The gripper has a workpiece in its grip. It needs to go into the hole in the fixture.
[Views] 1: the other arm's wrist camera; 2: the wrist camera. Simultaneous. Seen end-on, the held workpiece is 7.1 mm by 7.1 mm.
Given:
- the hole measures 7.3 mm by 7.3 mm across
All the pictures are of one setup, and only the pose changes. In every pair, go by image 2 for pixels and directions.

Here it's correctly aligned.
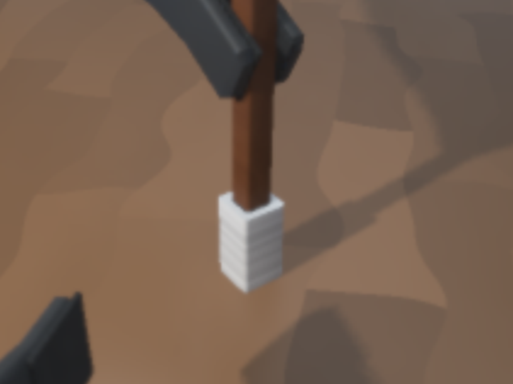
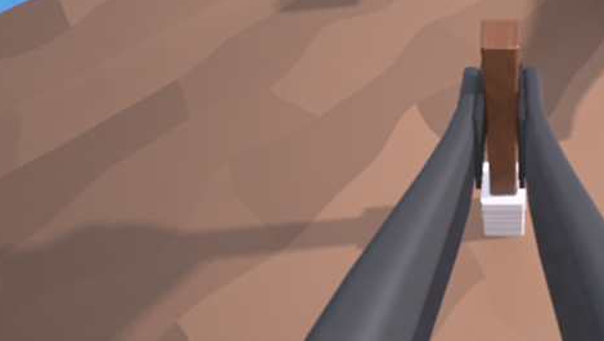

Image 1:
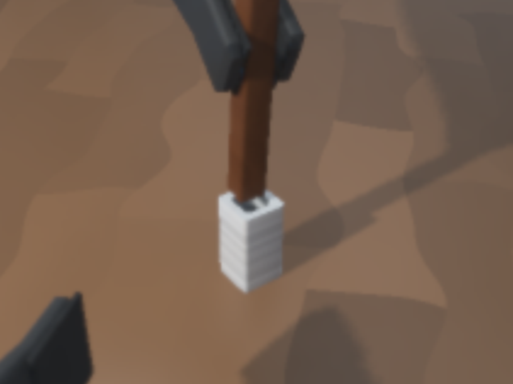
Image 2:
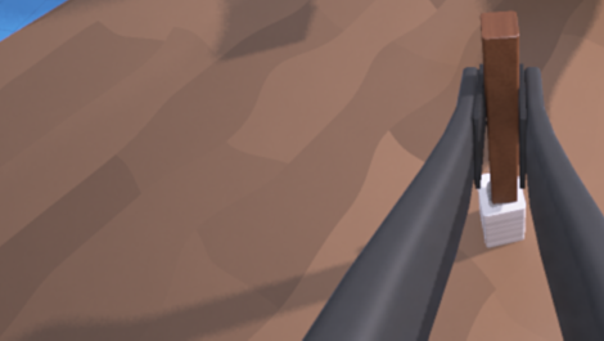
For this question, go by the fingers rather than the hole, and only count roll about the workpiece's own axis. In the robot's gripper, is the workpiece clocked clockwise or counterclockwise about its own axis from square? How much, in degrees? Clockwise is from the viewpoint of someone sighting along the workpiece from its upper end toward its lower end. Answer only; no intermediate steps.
Counterclockwise, 5°
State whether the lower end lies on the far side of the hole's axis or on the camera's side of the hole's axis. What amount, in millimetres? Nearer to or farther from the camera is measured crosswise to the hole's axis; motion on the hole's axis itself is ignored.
Camera's side, 1.0 mm
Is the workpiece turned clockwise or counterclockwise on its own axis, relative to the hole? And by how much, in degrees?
Clockwise, 7°
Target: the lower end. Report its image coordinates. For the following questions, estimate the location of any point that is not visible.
(503, 191)
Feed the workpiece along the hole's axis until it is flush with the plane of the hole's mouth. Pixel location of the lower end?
(503, 195)
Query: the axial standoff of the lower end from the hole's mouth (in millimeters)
2.4 mm

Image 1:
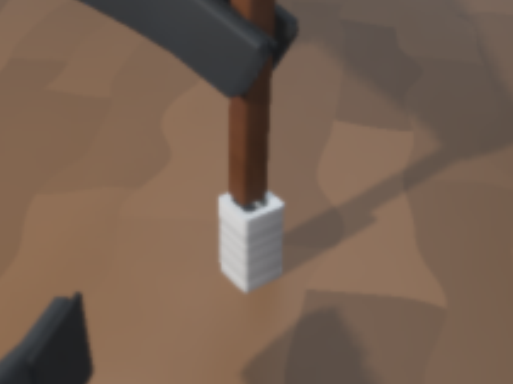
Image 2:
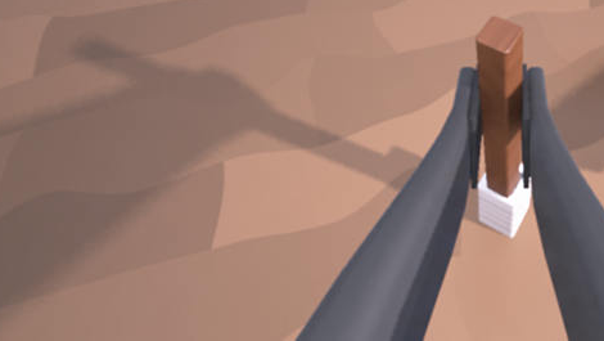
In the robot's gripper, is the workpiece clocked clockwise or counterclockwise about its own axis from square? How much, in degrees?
Clockwise, 29°
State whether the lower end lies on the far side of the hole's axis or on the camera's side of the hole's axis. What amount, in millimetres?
Camera's side, 1.4 mm
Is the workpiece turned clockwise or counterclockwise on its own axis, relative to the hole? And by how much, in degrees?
Clockwise, 2°
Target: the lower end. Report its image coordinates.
(503, 182)
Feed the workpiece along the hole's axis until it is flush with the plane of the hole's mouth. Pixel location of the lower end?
(503, 183)
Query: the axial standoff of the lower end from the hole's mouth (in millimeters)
0.6 mm

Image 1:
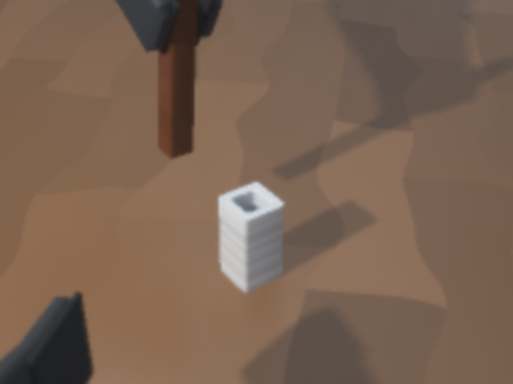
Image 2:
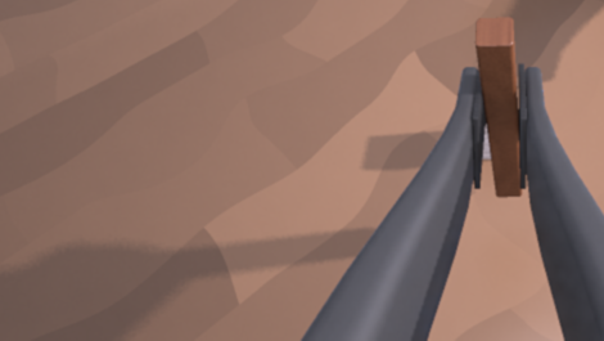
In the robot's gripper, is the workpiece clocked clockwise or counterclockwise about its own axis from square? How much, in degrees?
0°
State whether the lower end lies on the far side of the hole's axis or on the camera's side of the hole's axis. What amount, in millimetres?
Camera's side, 26.4 mm
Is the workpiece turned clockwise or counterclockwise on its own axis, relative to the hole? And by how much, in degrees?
0°
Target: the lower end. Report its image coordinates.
(509, 184)
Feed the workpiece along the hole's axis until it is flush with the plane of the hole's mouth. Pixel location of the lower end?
(509, 189)
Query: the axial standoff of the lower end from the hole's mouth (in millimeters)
2.8 mm

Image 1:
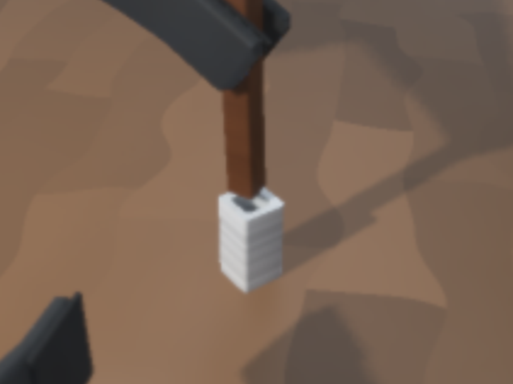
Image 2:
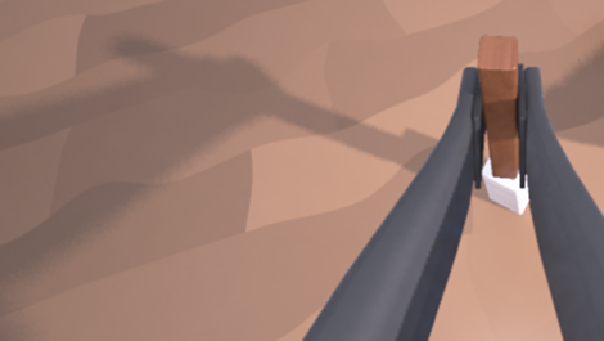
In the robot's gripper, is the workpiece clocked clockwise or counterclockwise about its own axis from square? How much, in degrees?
Clockwise, 3°
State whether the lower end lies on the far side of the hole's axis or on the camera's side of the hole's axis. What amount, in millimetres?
Camera's side, 1.4 mm
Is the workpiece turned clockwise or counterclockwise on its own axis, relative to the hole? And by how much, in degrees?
Counterclockwise, 24°
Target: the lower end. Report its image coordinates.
(505, 166)
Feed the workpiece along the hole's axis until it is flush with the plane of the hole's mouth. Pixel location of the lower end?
(506, 169)
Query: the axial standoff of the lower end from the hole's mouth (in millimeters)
2.6 mm

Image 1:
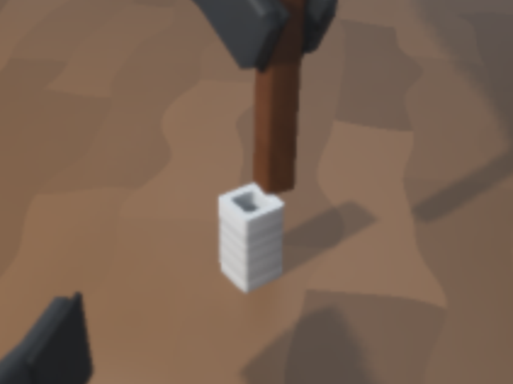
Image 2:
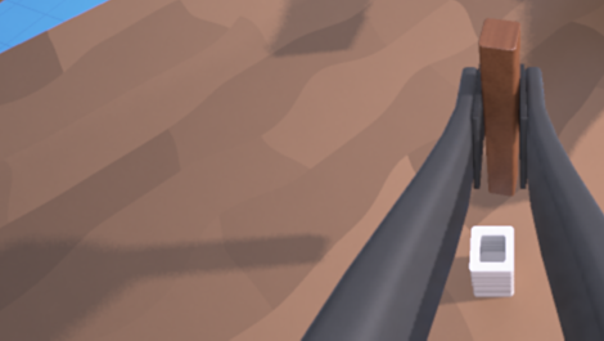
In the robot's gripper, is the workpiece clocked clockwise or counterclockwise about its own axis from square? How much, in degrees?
Clockwise, 10°
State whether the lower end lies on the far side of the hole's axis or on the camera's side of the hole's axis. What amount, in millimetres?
Far side, 12.4 mm
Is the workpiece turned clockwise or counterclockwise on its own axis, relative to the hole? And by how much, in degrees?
Clockwise, 10°
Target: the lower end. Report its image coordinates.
(503, 182)
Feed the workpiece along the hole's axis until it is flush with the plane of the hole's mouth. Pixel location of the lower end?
(503, 202)
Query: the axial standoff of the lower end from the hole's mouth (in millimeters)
12.9 mm
